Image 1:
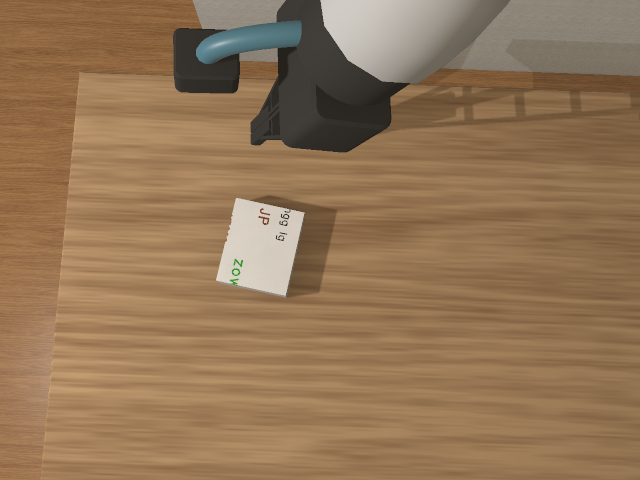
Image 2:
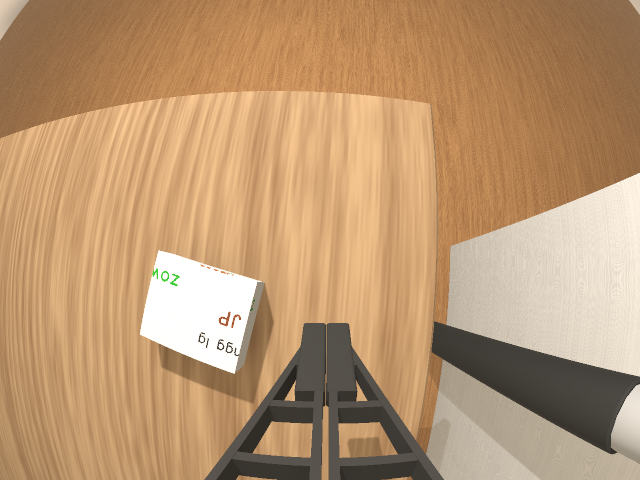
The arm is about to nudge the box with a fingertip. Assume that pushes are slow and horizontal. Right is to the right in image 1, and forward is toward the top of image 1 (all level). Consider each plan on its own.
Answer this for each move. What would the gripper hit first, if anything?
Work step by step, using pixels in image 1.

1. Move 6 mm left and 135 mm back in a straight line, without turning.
Path of the gripper's tip: [255, 133] to [244, 304]
Height above the table: 67 mm to 67 mm
Nothing is in the way.
Answer: Nothing

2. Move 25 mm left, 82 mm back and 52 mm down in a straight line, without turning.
Path of the gripper's tip: [255, 133] to [229, 245]
Height above the table: 67 mm to 15 mm
After 85 mm, a finger hits the box at [237, 231].
Answer: The box
